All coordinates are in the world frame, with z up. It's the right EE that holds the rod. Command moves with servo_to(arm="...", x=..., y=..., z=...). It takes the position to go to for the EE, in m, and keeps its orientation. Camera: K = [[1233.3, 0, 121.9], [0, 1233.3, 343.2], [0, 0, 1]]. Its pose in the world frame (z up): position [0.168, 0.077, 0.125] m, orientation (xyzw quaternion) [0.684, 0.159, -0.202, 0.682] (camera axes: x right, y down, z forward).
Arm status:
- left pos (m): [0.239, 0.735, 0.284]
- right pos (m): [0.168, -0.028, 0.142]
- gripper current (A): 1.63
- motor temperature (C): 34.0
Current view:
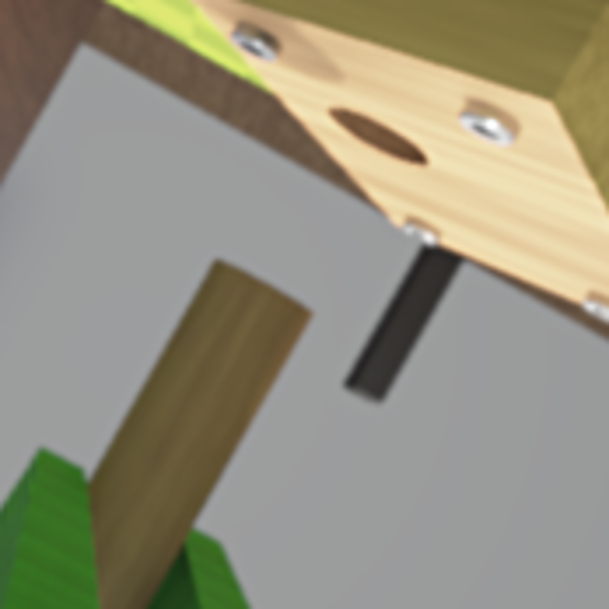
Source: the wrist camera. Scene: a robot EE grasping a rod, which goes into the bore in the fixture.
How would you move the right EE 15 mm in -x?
servo_to(arm="right", x=0.153, y=-0.028, z=0.142)
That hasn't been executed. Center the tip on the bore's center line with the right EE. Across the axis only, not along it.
servo_to(arm="right", x=0.170, y=-0.033, z=0.142)
